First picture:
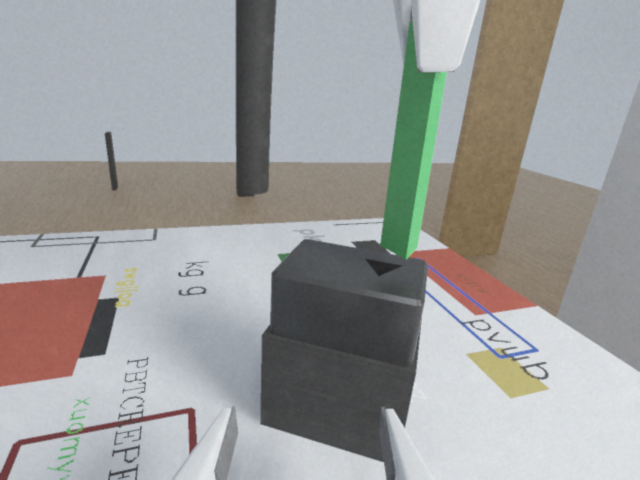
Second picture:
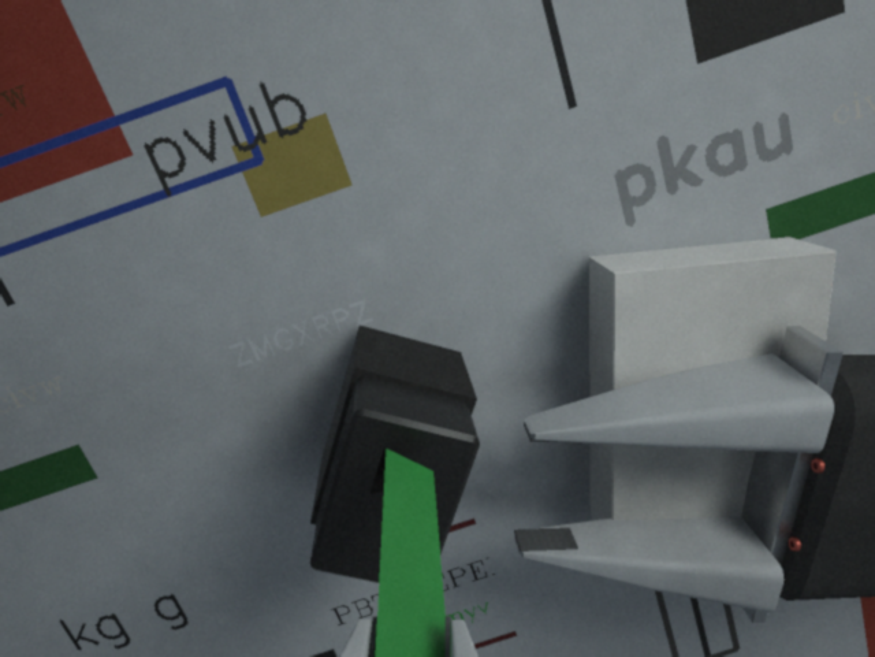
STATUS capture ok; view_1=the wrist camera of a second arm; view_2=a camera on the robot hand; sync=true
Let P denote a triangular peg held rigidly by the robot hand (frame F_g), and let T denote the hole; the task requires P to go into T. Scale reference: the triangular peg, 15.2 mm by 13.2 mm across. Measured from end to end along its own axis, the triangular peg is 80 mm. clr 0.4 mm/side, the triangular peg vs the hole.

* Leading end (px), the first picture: (400, 250)
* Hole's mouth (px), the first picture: (382, 266)
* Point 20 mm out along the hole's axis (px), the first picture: (388, 220)
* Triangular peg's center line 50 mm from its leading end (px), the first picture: (421, 117)
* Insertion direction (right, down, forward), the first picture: [-0.07, 0.92, 0.38]
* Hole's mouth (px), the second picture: (391, 474)
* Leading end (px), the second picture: (402, 472)
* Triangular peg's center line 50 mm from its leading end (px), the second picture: (402, 591)
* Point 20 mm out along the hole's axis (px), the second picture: (392, 512)
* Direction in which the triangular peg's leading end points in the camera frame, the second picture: [-0.04, -0.31, 0.95]
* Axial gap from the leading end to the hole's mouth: 0.0087 m
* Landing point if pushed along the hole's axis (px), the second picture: (401, 457)
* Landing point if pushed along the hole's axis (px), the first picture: (397, 270)
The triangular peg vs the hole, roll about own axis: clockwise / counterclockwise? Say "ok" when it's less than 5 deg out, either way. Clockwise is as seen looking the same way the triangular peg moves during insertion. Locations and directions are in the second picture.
Counterclockwise
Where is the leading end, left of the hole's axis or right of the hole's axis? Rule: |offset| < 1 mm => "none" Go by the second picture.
Right
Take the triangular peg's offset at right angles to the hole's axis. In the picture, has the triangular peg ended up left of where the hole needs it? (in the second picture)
No
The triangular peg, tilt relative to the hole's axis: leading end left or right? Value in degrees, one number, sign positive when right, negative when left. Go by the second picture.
2
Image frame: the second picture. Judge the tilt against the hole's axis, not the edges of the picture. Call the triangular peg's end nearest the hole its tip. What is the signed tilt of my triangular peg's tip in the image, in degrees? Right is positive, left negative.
2°
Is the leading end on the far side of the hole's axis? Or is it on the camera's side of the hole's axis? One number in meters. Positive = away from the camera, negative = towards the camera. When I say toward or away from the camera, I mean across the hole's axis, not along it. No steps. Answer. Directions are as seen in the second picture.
-0.0057
